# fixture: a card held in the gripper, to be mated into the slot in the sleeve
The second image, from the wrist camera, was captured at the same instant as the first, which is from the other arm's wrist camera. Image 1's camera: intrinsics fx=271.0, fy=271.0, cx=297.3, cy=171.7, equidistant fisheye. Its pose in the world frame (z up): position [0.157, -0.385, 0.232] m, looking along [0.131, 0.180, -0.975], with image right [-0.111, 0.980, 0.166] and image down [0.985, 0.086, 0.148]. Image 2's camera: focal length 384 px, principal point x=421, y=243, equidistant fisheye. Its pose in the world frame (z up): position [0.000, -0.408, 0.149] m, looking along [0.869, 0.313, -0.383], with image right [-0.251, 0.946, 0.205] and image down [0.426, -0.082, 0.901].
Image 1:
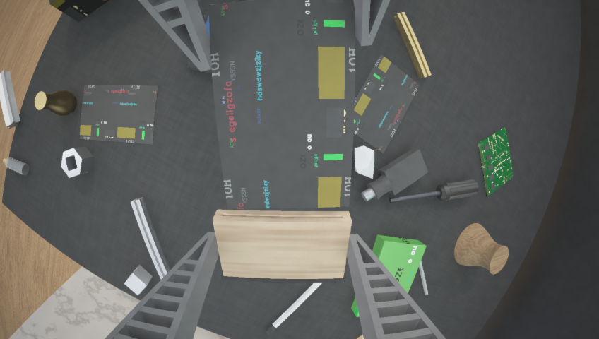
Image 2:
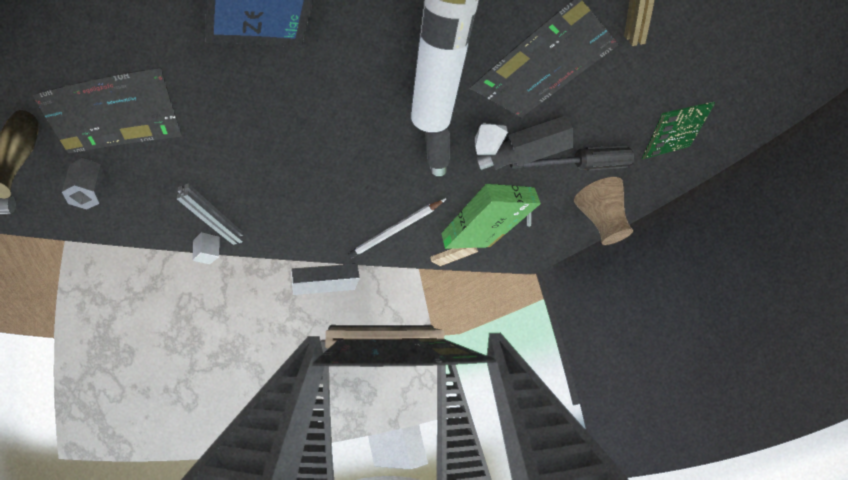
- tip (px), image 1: x=287, y=208
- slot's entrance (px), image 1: x=281, y=216
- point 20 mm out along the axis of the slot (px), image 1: x=281, y=175
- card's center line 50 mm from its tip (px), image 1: x=283, y=92
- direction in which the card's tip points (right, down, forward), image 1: [0.02, 0.92, 0.40]
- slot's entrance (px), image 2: x=385, y=339
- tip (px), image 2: x=391, y=340
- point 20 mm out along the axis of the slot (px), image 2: x=388, y=342
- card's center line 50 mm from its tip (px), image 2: x=398, y=351
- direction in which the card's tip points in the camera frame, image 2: [-0.13, 0.17, 0.98]
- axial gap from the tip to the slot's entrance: 4.4 mm
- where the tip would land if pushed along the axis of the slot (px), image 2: x=391, y=339
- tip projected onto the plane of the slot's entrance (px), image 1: x=288, y=216
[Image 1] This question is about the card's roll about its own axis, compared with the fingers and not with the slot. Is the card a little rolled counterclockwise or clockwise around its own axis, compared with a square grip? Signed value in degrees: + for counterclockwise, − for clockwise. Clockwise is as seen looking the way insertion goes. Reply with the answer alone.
-1
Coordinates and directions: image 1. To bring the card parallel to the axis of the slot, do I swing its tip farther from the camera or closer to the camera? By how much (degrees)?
0°
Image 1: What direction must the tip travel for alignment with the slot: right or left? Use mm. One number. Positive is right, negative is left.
-2.8
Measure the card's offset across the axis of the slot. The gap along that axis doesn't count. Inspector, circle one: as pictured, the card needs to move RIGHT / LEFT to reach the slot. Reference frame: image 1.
Left
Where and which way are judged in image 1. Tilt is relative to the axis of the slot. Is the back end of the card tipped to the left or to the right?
left
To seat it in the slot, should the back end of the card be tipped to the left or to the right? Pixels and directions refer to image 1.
right
